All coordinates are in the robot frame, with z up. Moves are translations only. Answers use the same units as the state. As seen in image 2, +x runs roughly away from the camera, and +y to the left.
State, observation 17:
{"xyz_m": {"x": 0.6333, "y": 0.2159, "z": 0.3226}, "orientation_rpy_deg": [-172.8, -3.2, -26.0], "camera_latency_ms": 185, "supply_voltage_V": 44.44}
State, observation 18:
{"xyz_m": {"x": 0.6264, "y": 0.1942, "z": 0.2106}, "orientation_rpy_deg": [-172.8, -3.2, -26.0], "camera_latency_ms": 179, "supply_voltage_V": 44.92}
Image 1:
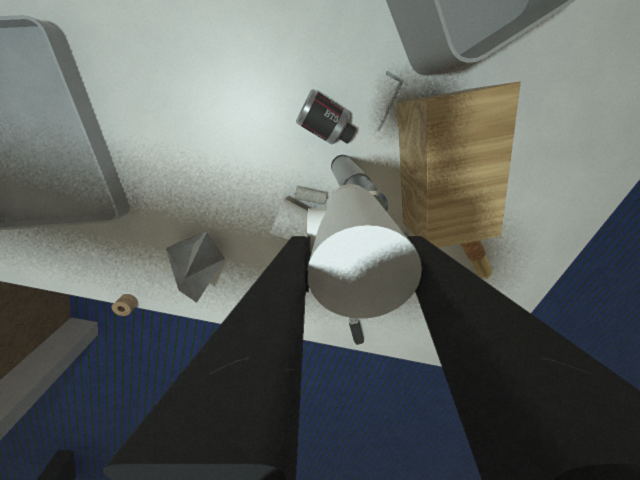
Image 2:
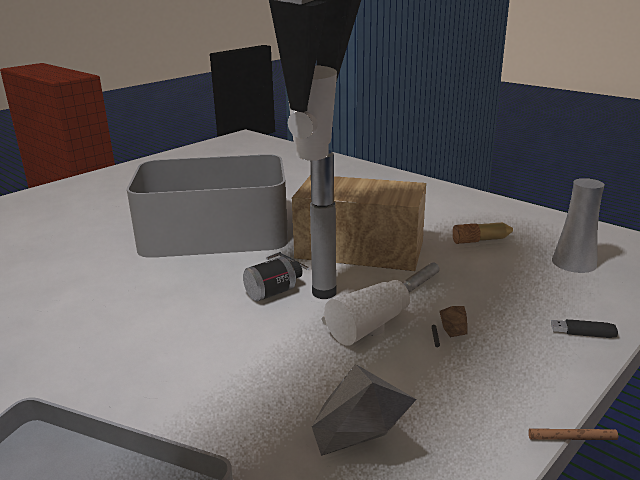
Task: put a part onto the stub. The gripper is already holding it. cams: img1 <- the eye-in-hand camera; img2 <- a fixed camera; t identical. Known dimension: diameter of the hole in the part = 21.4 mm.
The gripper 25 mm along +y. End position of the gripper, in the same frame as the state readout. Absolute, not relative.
{"x": 0.6264, "y": 0.2192, "z": 0.2106}
